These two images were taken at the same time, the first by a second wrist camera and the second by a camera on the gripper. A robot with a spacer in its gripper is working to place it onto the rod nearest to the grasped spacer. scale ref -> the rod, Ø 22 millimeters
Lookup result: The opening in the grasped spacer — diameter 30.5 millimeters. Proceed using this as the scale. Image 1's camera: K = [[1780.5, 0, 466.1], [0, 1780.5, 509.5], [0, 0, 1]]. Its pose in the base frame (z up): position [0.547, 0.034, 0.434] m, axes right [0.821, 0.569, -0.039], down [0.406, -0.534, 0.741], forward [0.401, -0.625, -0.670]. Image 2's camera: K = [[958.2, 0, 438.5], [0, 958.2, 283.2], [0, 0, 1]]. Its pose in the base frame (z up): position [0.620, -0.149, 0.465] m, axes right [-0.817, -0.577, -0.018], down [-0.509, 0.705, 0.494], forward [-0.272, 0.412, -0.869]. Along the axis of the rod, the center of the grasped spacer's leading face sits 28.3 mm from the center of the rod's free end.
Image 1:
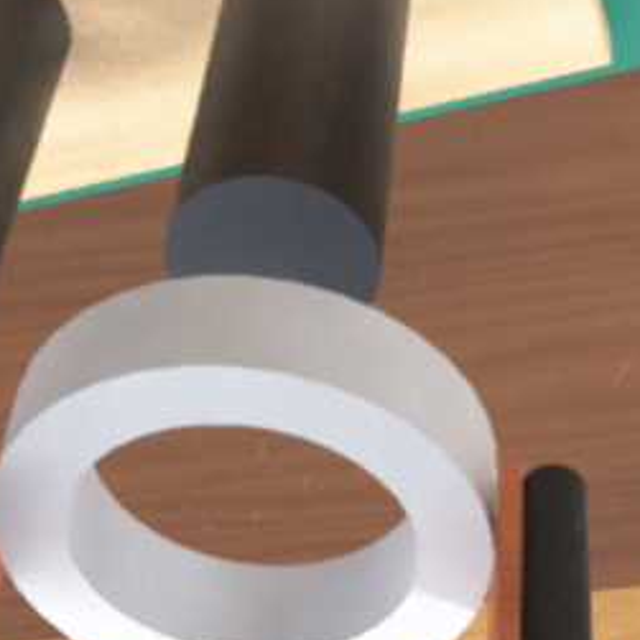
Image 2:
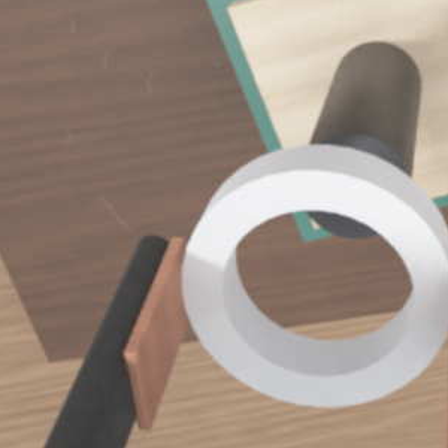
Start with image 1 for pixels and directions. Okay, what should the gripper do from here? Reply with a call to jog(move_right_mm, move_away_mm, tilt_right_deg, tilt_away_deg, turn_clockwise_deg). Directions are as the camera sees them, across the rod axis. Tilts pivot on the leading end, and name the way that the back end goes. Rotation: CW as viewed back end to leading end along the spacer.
jog(-1.6, 1.8, 0, 0, 0)

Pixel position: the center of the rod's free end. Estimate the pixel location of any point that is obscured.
[272, 264]

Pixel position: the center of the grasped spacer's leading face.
[257, 456]

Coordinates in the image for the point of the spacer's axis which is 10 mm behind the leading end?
[243, 540]

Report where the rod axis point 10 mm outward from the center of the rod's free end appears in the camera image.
[260, 331]

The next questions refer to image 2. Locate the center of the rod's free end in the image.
[353, 188]

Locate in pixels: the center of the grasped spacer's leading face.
[326, 264]

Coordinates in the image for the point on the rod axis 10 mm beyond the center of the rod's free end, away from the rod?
[348, 210]

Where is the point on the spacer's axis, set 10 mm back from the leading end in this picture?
[319, 294]

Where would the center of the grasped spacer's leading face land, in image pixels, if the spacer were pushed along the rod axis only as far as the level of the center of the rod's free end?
[344, 194]

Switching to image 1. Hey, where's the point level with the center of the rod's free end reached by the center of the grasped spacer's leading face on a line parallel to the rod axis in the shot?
[290, 253]

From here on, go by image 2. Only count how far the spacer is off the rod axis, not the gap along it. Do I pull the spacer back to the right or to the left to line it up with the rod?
right
